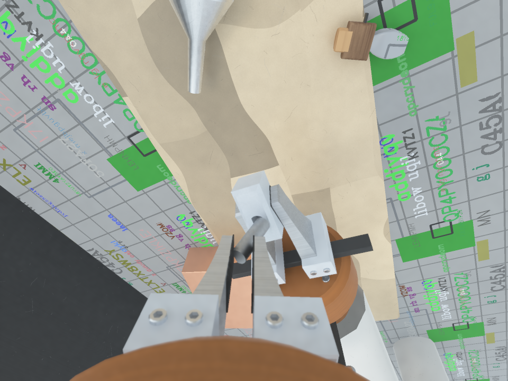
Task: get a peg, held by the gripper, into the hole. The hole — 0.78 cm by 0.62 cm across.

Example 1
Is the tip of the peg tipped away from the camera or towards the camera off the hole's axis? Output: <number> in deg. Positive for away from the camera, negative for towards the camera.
-13
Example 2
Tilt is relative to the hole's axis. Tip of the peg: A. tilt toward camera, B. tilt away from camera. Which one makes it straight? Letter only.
B
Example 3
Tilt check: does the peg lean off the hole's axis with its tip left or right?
Right
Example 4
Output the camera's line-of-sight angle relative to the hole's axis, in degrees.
33°
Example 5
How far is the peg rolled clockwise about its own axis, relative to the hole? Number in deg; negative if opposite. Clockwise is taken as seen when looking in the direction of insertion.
-2
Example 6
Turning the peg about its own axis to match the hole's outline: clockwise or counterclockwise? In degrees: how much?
Clockwise, 2°
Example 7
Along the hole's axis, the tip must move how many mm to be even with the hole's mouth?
1 mm
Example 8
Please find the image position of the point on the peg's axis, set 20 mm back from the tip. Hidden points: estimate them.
(242, 251)
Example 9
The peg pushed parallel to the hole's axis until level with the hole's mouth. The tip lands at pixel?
(263, 222)
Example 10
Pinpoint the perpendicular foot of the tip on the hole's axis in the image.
(257, 223)
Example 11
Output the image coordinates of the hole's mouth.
(257, 222)
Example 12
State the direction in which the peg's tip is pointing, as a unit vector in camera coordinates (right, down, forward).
[0.46, -0.51, 0.73]
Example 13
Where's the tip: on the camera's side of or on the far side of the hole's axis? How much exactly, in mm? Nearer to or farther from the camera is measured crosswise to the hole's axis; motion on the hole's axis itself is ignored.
Camera's side, 1 mm
